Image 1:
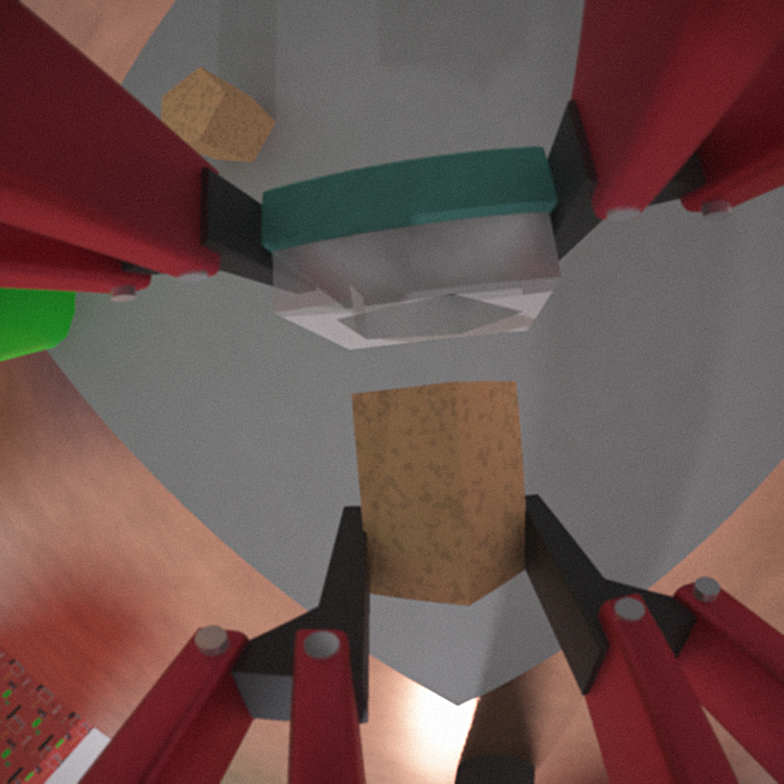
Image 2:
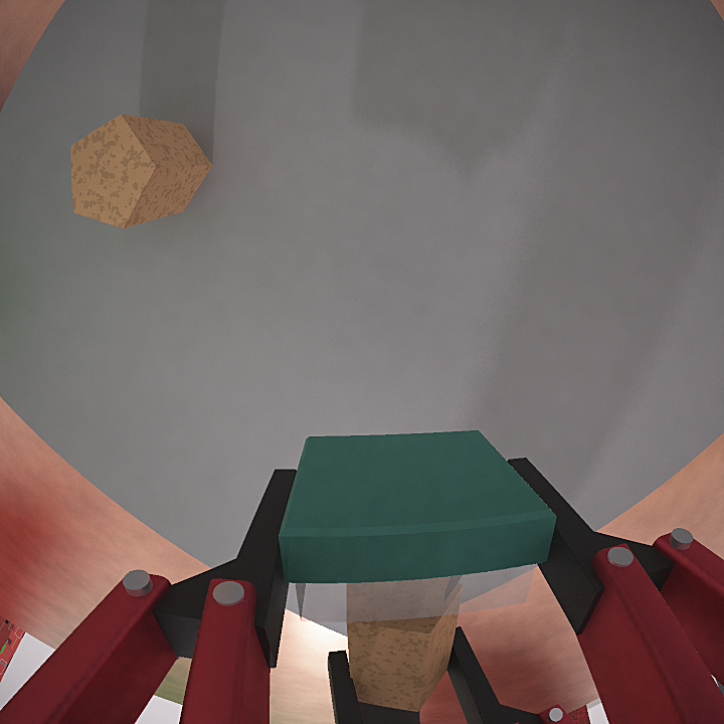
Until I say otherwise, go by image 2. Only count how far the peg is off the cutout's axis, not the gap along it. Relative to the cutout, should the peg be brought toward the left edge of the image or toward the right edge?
It should be brought toward the right edge.

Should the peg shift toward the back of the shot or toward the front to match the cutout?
Toward the front

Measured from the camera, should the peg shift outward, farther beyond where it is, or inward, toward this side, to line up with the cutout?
Inward
